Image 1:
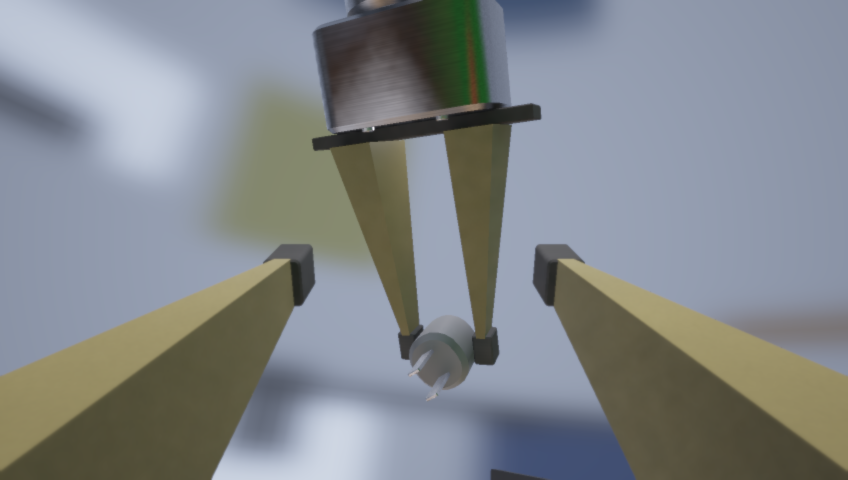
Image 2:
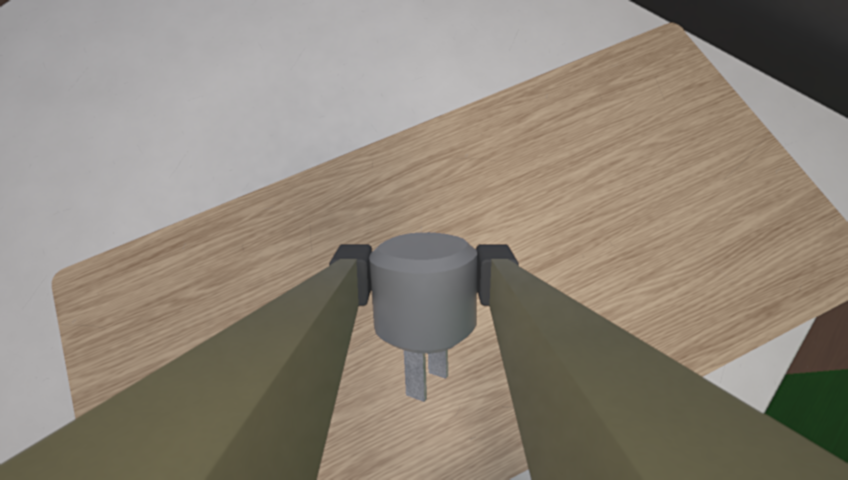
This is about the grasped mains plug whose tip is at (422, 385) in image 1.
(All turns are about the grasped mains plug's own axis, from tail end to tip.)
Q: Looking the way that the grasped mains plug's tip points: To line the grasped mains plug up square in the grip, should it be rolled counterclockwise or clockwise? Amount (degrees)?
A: Counterclockwise, 31.4 degrees
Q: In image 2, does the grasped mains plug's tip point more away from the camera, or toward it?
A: Away
